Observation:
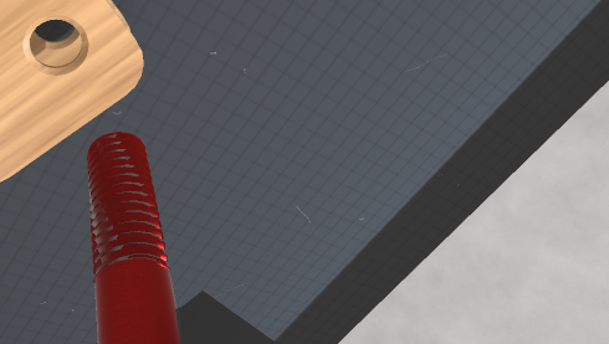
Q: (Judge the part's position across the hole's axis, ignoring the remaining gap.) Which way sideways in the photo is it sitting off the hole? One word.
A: right
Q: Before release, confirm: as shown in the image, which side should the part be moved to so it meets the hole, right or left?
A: Left
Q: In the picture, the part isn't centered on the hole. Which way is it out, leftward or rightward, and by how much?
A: Rightward, 11.5 mm
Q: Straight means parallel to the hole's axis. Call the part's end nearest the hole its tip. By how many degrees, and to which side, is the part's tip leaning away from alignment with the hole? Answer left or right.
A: 5 degrees, right
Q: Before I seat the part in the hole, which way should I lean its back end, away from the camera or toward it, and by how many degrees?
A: Toward the camera, by 11 degrees.
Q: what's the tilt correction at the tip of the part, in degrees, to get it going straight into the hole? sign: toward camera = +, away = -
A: -11°
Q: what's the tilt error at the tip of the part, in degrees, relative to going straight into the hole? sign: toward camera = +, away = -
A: +11°
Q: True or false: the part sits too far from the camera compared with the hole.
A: True
